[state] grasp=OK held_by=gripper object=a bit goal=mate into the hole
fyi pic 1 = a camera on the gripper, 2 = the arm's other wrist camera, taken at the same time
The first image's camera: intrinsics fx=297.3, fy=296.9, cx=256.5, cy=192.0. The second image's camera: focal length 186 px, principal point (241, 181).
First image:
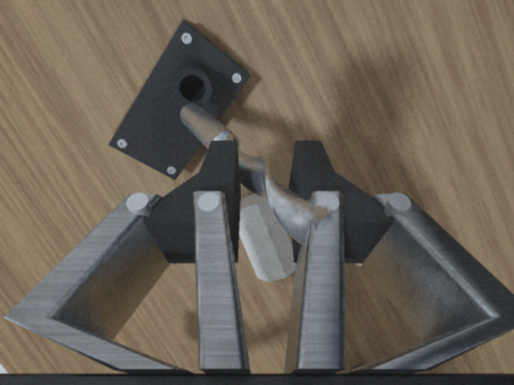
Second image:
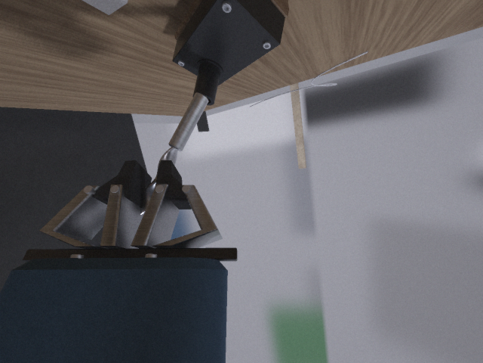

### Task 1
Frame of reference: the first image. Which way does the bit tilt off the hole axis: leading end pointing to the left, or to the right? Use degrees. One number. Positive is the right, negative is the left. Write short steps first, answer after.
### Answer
Leading end at (190, 114)
50 mm back along its center line: (236, 155)
If it were straight, that would be at (192, 163)
The difference has a component of 44.8 px to the right
At about 3.27 px/mm, that's 44.8 / 3.27 = 13.7 mm
Its rear end leans asin(13.7 / 50) = 16° that way, so its leading end points to the left
Final answer: -16
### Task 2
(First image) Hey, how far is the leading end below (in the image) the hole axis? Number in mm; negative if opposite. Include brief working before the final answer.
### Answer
Leading end at (190, 114), hole at (192, 88)
Gap along the axis ≈ 2.5 mm
Pushed straight in, it lands at (190, 112)
Its miss has a component of 23.9 px toward the bottom of the picture
Scale that way ≈ 2.31 px/mm
Offset = 23.9 / 2.31 = 10.3 mm
Final answer: 10.3
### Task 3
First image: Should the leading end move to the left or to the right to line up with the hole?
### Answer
Right
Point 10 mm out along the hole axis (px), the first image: (193, 94)
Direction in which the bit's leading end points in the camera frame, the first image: [-0.46, -0.46, 0.76]
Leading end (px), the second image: (202, 96)
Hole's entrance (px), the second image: (203, 99)
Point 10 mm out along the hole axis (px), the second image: (201, 112)
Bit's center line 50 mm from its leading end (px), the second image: (169, 158)
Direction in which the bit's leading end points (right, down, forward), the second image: [0.45, -0.89, 0.06]
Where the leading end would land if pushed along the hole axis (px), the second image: (203, 92)
